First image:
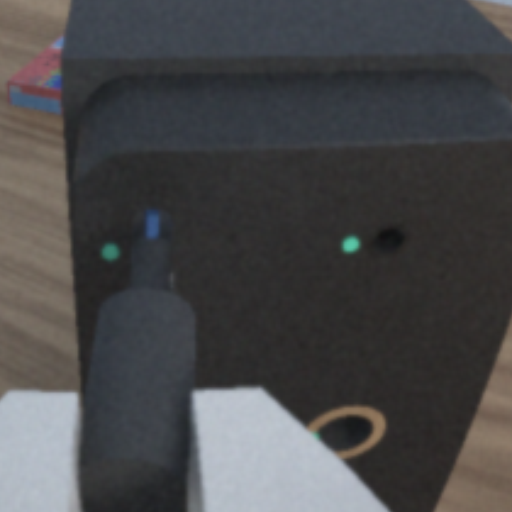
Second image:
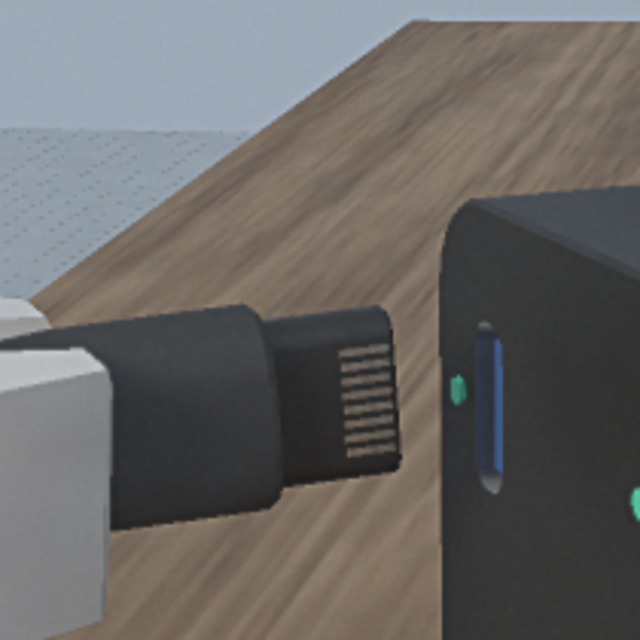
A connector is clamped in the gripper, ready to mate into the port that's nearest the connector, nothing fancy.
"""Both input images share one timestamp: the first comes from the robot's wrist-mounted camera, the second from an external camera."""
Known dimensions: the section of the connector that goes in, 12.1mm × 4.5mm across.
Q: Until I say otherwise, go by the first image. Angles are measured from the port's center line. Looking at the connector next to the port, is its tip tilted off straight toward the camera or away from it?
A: Its tip is tilted off toward the camera.
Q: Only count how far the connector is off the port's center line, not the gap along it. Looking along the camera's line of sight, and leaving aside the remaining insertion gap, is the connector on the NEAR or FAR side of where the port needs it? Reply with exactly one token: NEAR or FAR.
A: NEAR
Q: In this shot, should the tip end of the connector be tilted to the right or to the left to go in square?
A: It should be tilted to the left.
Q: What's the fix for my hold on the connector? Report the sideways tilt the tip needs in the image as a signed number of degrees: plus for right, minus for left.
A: -5°
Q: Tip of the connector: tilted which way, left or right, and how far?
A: 5° to the right
